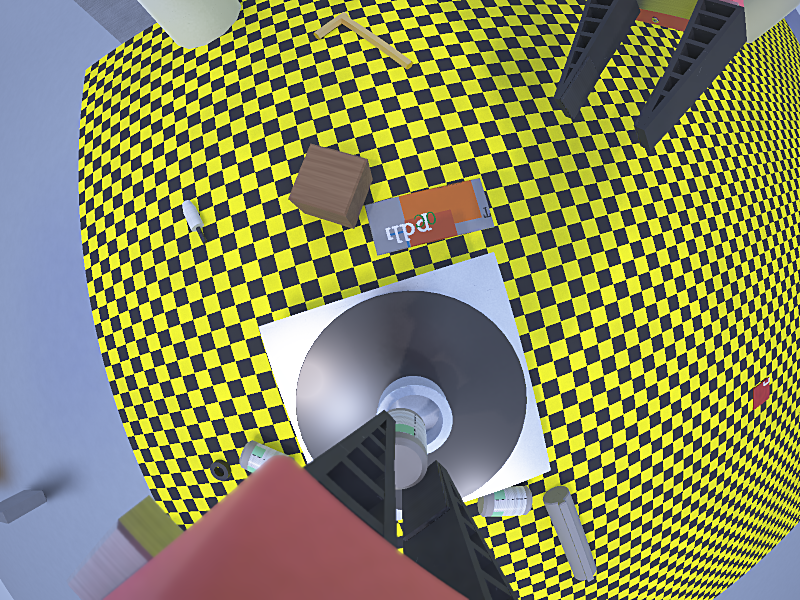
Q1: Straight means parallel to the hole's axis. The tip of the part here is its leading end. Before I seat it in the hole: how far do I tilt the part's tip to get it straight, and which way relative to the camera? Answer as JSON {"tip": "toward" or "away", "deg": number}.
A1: {"tip": "away", "deg": 2}
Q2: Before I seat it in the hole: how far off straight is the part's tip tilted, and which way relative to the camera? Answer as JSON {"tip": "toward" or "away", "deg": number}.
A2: {"tip": "toward", "deg": 2}
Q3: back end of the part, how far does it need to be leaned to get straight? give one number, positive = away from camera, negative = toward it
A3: -2°
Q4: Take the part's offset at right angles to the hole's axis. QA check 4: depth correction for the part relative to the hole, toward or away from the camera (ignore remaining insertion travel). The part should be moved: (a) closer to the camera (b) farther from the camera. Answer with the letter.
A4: b
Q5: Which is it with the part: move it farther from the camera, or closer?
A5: Move it farther from the camera, 1.3 mm.
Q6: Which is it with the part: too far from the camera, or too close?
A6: Too close to the camera, 1.3 mm.
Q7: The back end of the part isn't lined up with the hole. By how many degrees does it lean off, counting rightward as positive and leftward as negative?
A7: -3°
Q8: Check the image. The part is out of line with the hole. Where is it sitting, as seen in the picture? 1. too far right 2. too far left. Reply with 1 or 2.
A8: 2
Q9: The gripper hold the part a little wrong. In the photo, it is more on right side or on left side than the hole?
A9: Left side
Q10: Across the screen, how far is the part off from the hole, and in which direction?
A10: 6.2 mm to the left
